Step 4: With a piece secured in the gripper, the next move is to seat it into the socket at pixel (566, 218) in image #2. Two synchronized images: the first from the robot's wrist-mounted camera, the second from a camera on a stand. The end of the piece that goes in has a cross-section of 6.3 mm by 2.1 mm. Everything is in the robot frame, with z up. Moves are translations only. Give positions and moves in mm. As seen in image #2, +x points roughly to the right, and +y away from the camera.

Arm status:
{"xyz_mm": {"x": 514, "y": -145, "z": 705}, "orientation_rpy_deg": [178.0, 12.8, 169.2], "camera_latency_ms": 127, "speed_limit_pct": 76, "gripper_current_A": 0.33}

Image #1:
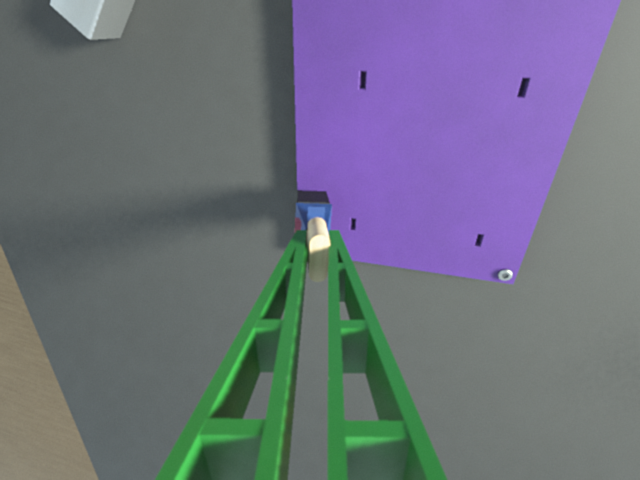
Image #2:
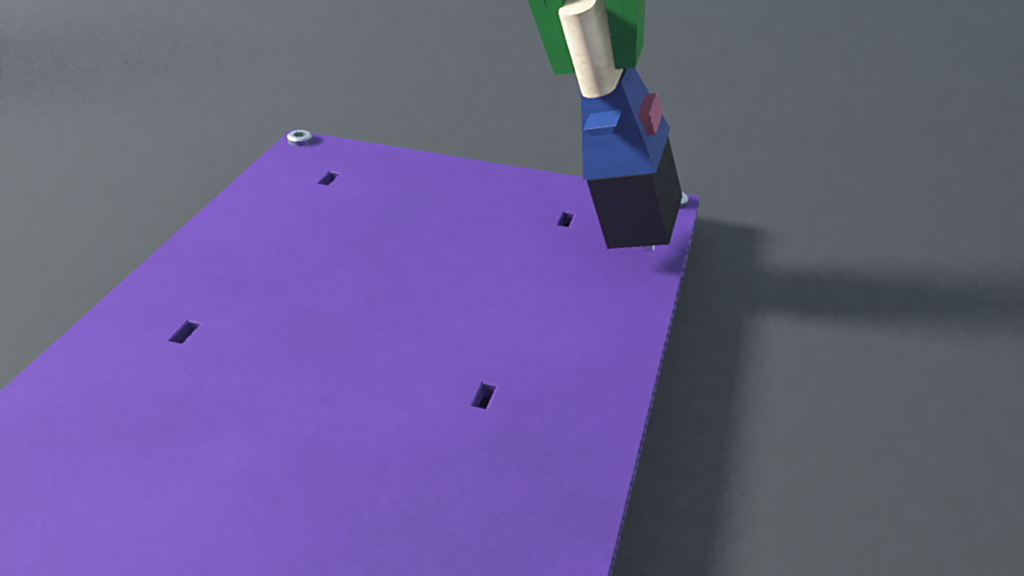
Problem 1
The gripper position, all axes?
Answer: {"x": 514, "y": -145, "z": 705}
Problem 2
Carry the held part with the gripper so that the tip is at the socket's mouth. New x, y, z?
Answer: {"x": 495, "y": -131, "z": 702}
